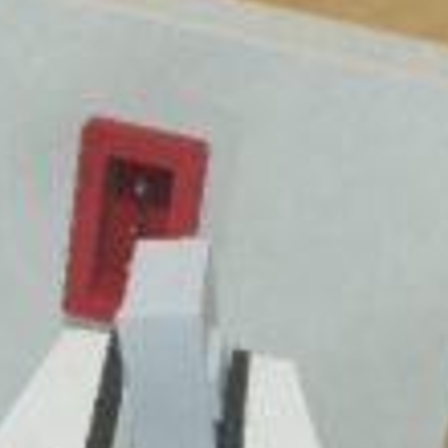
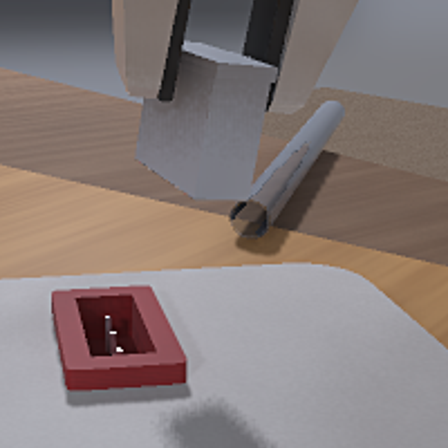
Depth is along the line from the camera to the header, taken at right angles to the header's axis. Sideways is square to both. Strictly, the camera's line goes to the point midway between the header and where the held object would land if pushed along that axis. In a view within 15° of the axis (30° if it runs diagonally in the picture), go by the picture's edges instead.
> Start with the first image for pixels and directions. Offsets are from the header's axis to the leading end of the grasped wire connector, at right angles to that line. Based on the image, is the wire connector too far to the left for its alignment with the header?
No

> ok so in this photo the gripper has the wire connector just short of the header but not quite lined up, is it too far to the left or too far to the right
too far to the right

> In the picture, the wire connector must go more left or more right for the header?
More left

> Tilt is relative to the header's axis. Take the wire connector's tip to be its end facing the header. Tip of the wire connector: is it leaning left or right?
Left.

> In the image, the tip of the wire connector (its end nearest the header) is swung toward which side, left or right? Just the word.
left

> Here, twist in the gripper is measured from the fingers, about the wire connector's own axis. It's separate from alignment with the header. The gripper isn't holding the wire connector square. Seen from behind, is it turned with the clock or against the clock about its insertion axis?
It's turned against the clock.

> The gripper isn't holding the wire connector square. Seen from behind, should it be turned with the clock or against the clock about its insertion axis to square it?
It should be turned with the clock.

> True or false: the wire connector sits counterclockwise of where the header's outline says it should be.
True.

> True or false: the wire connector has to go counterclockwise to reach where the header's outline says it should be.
False.

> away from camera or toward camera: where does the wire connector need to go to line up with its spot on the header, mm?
away from camera, 5.6 mm

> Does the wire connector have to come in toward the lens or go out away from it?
out

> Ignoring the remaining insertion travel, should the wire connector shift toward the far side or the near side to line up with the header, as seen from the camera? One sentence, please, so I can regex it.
It should shift toward the far side.
